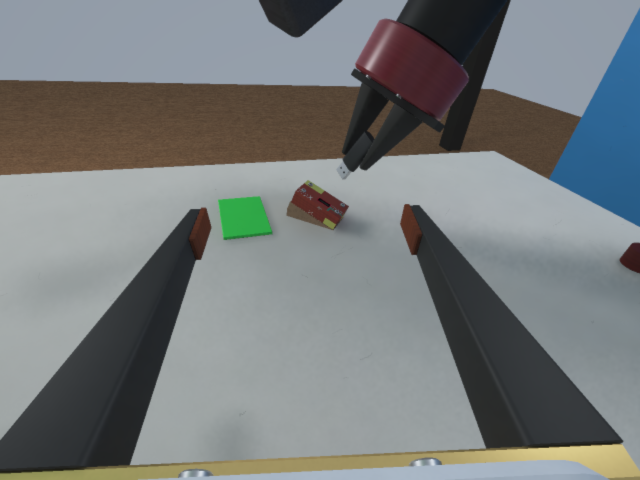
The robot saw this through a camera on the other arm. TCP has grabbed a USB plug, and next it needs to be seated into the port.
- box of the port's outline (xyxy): [317, 197, 330, 207]
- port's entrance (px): x=324, y=202
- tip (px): x=340, y=174
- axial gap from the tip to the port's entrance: 24.6 mm
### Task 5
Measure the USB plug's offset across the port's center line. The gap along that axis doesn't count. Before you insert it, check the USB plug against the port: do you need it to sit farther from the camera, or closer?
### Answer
Closer
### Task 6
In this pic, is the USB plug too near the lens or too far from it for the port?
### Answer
Too far
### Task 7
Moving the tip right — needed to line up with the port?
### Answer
no
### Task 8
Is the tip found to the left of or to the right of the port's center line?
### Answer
right
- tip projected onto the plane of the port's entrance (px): x=330, y=194
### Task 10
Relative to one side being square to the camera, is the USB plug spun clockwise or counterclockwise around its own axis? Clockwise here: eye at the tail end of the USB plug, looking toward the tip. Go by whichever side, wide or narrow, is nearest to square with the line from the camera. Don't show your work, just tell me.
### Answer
clockwise
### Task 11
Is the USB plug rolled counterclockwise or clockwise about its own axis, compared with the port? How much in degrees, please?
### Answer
Hard to tell from this view: somewhere between 50° clockwise and 18° clockwise. I'd look again from closer, or from another side.
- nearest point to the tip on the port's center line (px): x=334, y=181
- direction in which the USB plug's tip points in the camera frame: [-0.53, 0.54, 0.65]
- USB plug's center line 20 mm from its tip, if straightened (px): x=350, y=156
